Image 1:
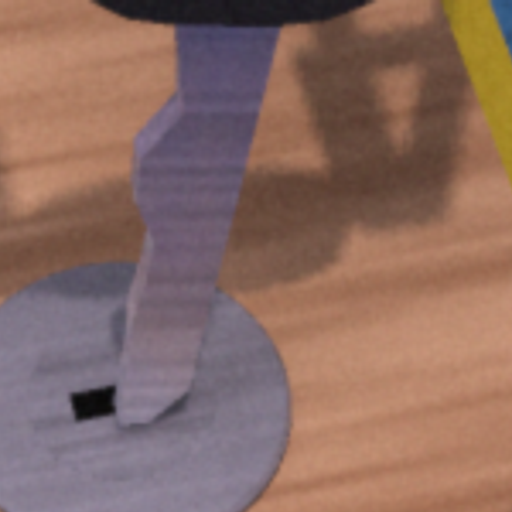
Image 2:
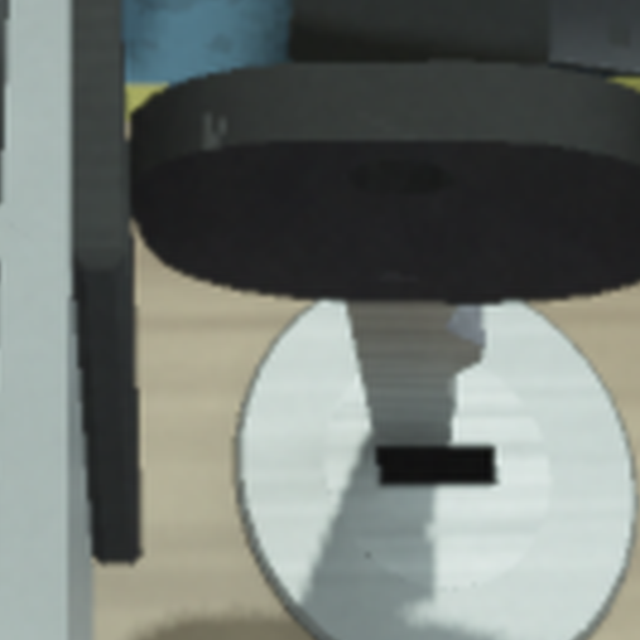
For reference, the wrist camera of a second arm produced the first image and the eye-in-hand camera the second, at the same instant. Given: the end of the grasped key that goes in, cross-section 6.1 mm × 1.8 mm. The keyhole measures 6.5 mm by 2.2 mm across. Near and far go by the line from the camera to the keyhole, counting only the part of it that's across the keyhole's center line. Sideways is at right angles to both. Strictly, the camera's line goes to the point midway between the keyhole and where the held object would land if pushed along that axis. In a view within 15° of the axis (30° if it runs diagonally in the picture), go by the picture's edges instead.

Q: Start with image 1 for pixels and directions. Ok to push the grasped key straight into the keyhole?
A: No. Tilt the grasped key's top 7° to the left and 8° nearer to the camera, pivoting on its leading end. Roll it 5° anticlockwise, as seen from its top. Shift the grasped key 0.6 mm to the left and 1.6 mm further from the camera. Then push it straight in.
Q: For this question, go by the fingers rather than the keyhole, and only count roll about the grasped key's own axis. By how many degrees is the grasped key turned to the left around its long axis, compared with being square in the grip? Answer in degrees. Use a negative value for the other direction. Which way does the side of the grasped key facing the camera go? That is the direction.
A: 4
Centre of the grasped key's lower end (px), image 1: (130,412)
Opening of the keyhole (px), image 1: (121,398)
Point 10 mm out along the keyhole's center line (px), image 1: (124,300)
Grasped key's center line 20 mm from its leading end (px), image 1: (186,164)
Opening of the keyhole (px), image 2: (436,466)
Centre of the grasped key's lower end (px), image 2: (431,428)
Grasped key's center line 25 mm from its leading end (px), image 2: (417,302)
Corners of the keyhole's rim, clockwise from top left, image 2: (374,446), (493,444), (499,486), (378,488)
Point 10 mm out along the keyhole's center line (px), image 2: (461,400)
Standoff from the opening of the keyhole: 0.8 mm
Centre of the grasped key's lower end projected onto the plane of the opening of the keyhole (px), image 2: (429,433)
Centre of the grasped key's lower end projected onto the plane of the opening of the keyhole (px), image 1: (130,420)
